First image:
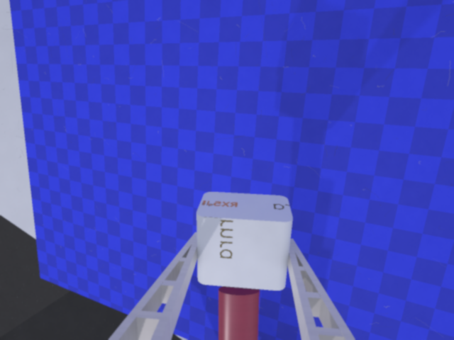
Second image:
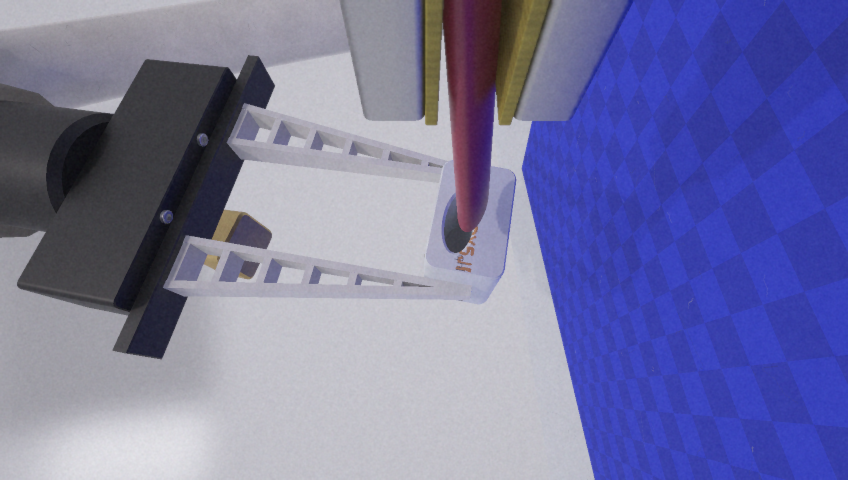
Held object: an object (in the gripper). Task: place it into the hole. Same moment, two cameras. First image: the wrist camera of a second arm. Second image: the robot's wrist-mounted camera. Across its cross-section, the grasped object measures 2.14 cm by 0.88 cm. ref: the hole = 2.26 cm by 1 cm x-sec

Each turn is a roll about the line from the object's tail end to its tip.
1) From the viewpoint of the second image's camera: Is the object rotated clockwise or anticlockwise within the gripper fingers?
Clockwise
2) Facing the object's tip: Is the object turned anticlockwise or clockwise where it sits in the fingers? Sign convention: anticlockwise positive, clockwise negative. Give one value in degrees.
15
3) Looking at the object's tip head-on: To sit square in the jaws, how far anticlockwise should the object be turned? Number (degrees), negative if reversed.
-15
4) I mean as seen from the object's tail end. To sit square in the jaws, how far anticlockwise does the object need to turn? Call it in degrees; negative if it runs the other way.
15
